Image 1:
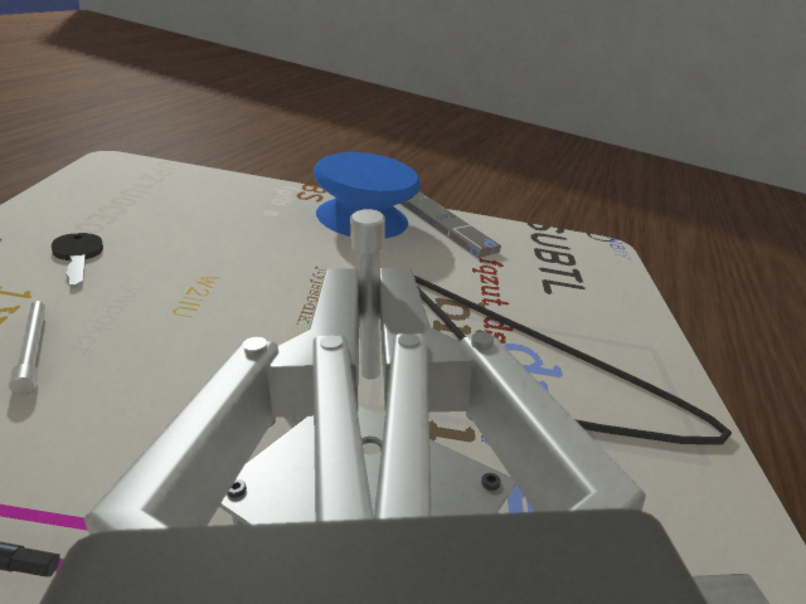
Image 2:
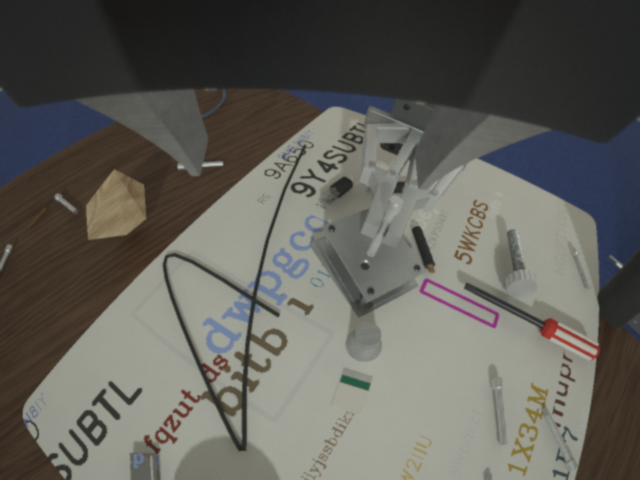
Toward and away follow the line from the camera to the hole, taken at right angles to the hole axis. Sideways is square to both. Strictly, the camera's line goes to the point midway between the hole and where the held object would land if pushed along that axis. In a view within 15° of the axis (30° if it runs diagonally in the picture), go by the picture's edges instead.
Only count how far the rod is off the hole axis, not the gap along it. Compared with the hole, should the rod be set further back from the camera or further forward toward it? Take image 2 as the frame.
Further back

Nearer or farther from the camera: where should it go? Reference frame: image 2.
farther

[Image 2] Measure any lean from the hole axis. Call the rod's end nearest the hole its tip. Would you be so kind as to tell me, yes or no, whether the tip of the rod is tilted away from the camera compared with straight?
No

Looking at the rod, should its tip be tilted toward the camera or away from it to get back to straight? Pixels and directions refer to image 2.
away

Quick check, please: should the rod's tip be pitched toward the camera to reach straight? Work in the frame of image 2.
No
